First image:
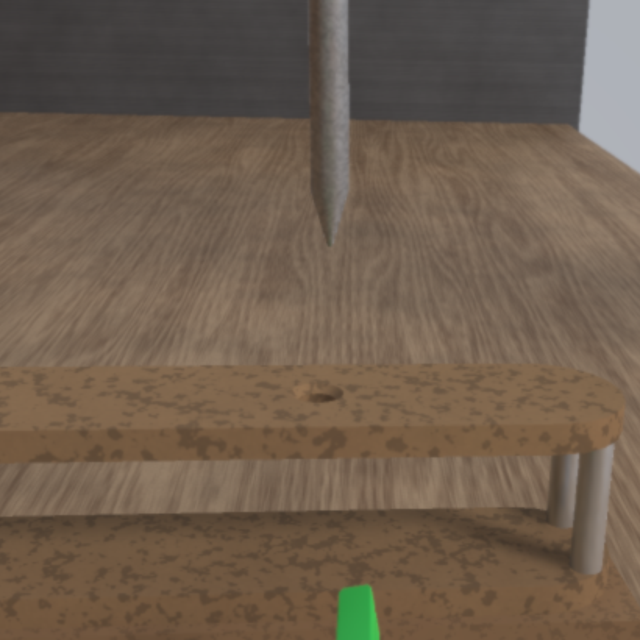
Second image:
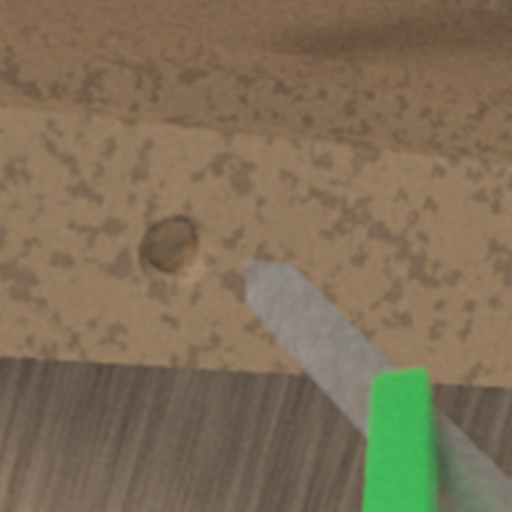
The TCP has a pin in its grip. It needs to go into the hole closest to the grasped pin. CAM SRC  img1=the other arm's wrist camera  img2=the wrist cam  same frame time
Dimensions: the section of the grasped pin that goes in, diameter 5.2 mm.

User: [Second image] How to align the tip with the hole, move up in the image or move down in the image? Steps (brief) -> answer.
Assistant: Tip at (247, 262), hole at (176, 251)
Gap along the axis ≈ 24.8 mm
Pushed straight in, it lands at (180, 178)
Its miss has a component of 72.5 px up in the image
Scale that way ≈ 9.15 px/mm
Offset = 72.5 / 9.15 = 7.9 mm
So: down
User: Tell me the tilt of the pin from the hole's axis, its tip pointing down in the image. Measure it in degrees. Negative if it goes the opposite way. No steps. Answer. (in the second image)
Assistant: 2
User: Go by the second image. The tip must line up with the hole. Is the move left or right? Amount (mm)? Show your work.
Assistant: Tip at (247, 262), hole at (176, 251)
Gap along the axis ≈ 24.8 mm
Pushed straight in, it lands at (180, 178)
Its miss has a component of 5.9 px right
Scale that way ≈ 9.52 px/mm
Offset = 5.9 / 9.52 = 0.6 mm
So: 0.6 mm left
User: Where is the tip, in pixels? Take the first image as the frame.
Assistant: (330, 245)
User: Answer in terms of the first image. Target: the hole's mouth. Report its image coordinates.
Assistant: (317, 392)
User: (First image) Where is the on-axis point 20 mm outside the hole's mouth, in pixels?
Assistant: (318, 265)
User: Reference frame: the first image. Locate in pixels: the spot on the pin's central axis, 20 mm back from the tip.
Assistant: (328, 99)
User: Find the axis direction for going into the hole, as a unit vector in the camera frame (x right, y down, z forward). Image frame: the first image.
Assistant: [-0.02, 0.95, 0.30]
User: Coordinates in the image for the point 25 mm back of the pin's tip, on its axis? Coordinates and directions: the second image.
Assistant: (344, 363)
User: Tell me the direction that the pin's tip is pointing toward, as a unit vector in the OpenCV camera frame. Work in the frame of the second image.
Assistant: [-0.39, -0.17, 0.91]
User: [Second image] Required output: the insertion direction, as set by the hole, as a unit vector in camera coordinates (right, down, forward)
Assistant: [-0.36, -0.20, 0.91]
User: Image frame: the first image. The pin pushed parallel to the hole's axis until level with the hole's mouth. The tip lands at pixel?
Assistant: (327, 412)
